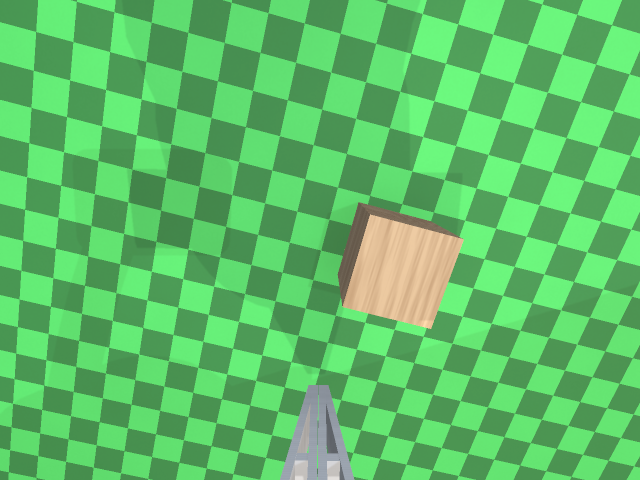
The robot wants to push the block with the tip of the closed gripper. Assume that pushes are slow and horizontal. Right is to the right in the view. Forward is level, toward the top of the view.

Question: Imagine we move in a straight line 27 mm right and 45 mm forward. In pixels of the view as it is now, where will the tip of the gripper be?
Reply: [401, 280]

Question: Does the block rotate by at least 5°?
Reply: Yes.
